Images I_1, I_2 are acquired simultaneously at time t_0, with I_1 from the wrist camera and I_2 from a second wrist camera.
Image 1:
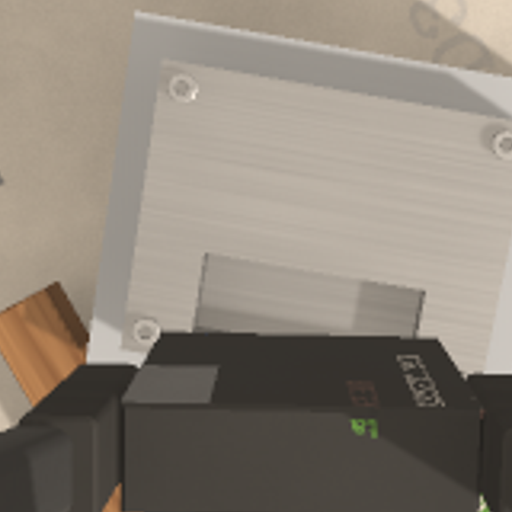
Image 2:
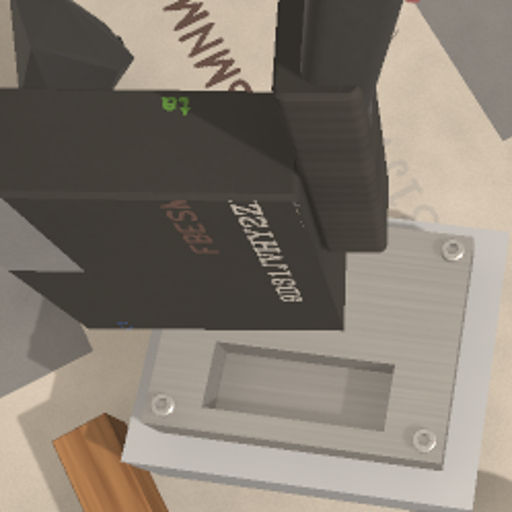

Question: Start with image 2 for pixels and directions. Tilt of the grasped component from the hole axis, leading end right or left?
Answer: left

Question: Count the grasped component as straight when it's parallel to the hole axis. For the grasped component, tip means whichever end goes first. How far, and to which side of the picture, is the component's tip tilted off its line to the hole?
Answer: 3° to the left

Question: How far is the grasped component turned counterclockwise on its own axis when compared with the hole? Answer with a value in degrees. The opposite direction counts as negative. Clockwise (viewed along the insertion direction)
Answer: 8

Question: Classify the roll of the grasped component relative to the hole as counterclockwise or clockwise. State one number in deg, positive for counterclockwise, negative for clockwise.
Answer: 8
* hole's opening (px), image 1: (308, 312)
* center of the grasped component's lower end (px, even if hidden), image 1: (298, 376)
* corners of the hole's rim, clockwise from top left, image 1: (204, 252), (425, 290), (410, 371), (191, 333)
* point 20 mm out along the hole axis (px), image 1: (305, 329)
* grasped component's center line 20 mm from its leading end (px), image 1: (300, 409)
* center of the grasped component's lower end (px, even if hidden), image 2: (220, 292)
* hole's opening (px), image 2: (298, 385)
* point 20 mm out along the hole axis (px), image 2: (278, 362)
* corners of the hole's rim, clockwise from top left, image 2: (215, 341), (394, 364), (383, 431), (201, 407)
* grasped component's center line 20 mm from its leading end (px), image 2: (181, 239)
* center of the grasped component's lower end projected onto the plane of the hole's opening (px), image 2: (298, 385)
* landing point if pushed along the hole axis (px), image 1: (307, 312)
